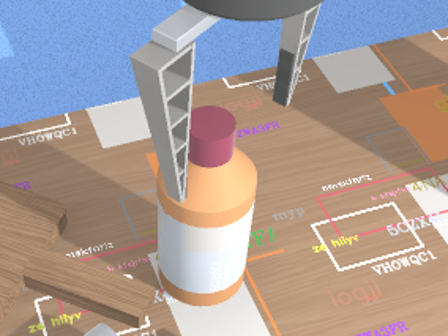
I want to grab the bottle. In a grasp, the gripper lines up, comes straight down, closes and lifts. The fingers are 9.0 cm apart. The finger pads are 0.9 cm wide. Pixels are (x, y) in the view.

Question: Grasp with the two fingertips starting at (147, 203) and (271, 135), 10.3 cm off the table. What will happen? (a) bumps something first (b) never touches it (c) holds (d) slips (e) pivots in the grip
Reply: c
